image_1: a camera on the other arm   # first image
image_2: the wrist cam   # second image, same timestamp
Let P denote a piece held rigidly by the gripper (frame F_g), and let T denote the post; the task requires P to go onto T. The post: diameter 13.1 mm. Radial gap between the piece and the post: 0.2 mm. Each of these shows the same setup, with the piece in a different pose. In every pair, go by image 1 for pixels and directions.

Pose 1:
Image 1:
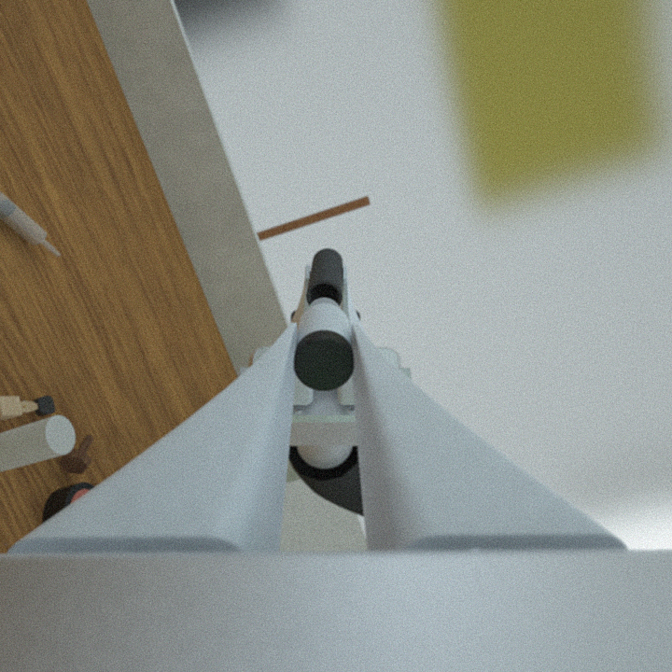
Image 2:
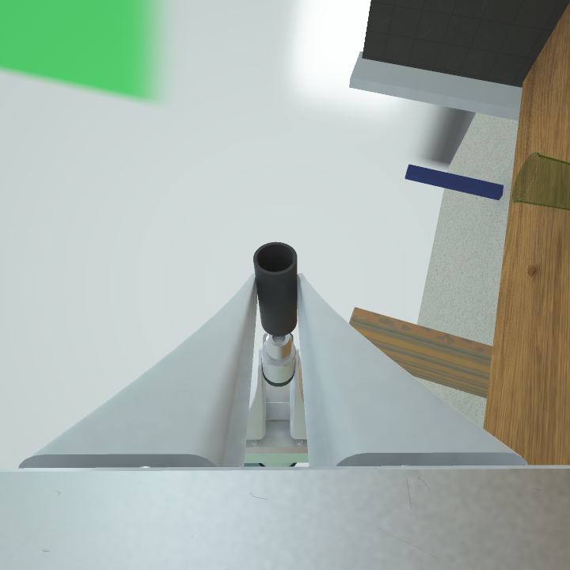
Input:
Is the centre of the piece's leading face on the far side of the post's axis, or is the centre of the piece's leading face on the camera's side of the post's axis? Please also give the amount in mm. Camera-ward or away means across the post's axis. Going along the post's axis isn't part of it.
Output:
2 mm to the far side

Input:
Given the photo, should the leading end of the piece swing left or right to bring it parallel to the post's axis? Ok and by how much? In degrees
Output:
2° right
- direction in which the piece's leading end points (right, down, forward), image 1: [-0.02, 0.50, -0.87]
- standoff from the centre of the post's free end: 21 mm

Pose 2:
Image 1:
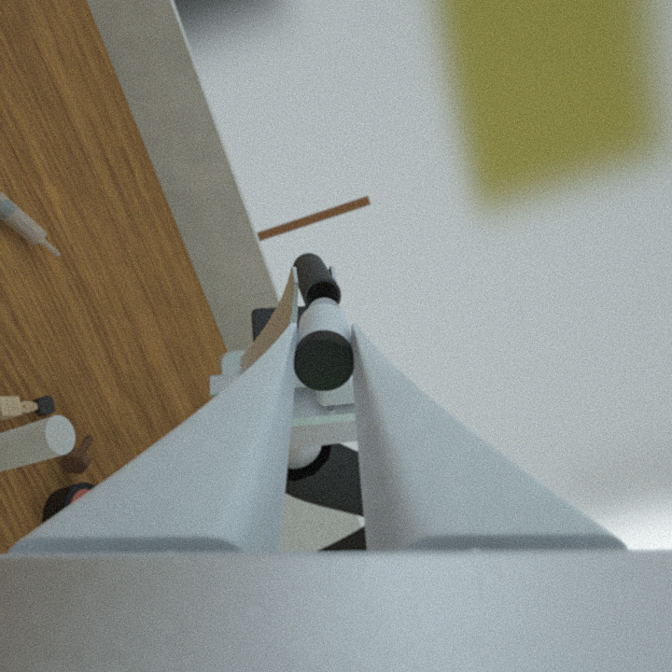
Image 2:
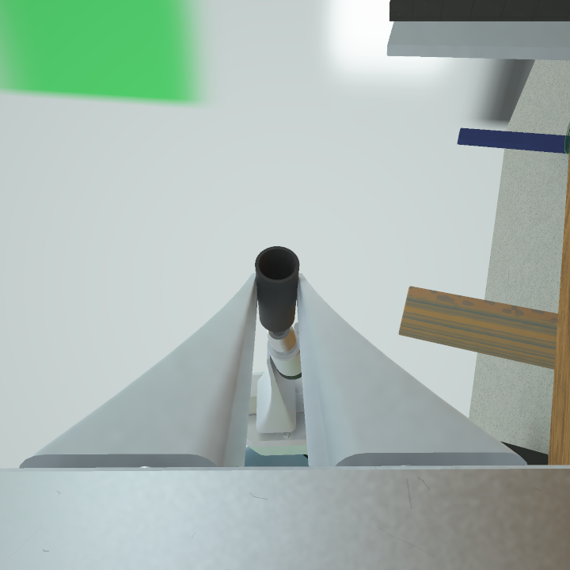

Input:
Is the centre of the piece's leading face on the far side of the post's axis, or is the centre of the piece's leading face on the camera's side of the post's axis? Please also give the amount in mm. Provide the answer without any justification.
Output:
2 mm to the camera's side

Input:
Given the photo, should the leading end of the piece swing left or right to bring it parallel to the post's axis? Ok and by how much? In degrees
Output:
10° left
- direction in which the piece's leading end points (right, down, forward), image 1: [0.19, 0.41, -0.89]
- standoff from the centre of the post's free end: 10 mm

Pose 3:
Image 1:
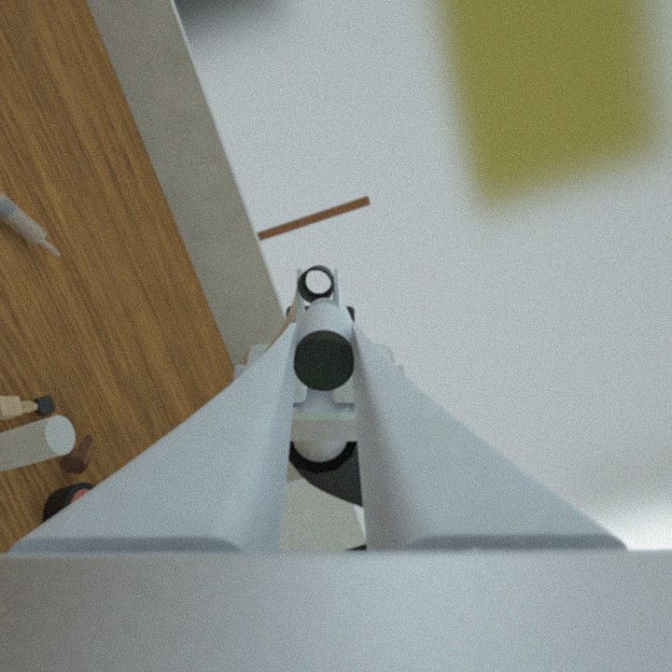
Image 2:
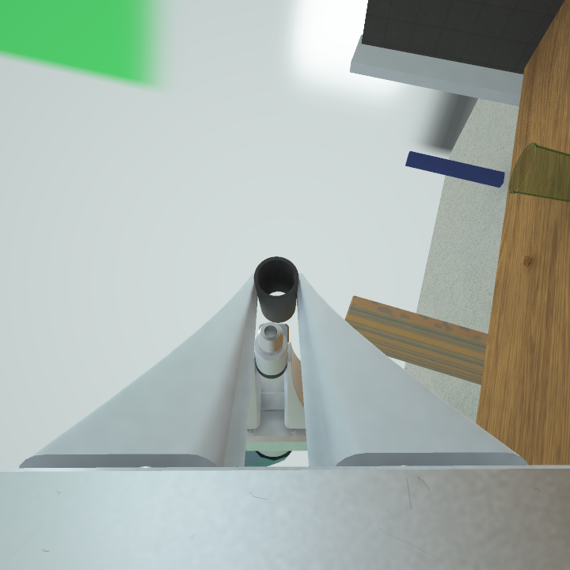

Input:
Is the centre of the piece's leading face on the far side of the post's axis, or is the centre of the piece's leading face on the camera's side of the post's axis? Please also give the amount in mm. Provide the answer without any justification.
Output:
3 mm to the camera's side

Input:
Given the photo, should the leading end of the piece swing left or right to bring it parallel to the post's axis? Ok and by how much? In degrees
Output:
2° right
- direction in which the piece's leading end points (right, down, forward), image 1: [0.00, 0.18, -0.98]
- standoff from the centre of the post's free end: 22 mm

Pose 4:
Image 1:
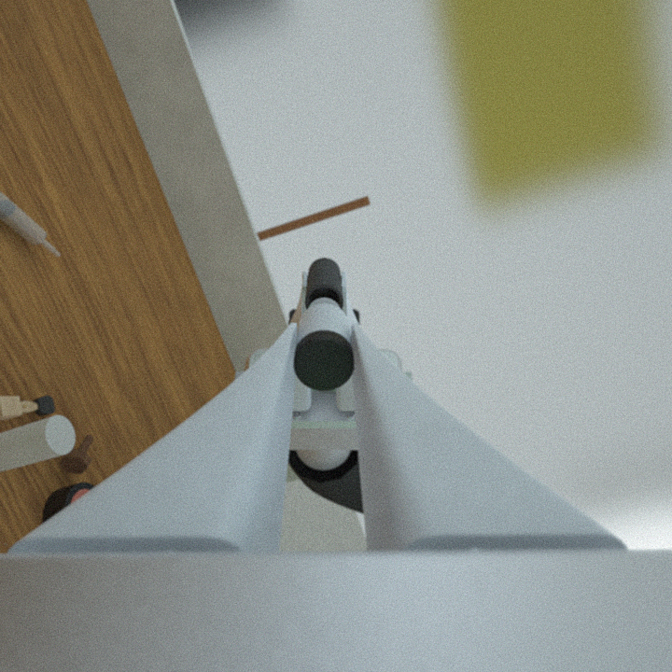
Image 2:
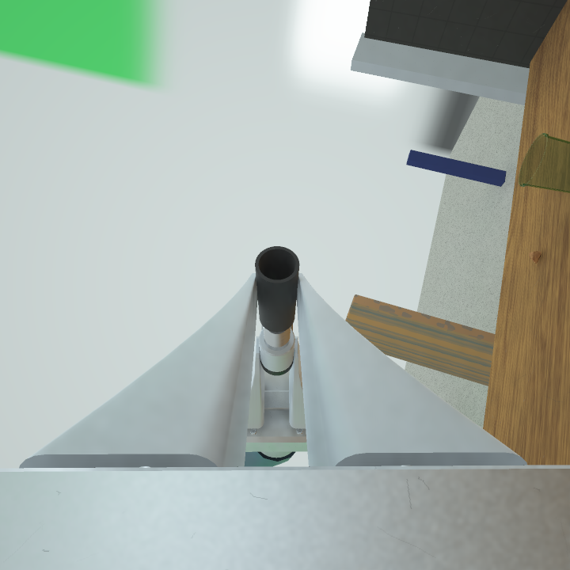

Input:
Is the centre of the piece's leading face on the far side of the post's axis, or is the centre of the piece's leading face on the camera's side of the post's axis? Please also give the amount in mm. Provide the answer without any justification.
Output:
0 mm

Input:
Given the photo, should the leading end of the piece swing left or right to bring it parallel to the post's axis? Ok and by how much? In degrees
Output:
0°
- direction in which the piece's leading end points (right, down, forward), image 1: [0.02, 0.41, -0.91]
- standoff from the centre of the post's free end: 8 mm
